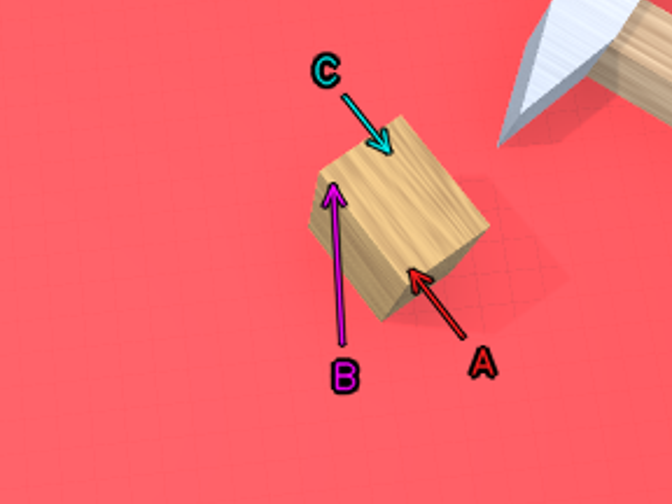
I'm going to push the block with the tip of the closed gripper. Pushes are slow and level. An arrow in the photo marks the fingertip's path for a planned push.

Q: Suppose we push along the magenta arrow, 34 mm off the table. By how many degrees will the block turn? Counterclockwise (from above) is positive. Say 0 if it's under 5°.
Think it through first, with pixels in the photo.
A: The push goes from (342, 344) to (333, 186).
In the photo, it goes mostly up.
The center of mass is at (390, 226). Projected to the push's height, it's at (393, 219).
The push's line passes left of the center of mass.
Pushing up, left of the center of mass, turns it clockwise.
Answer: -22
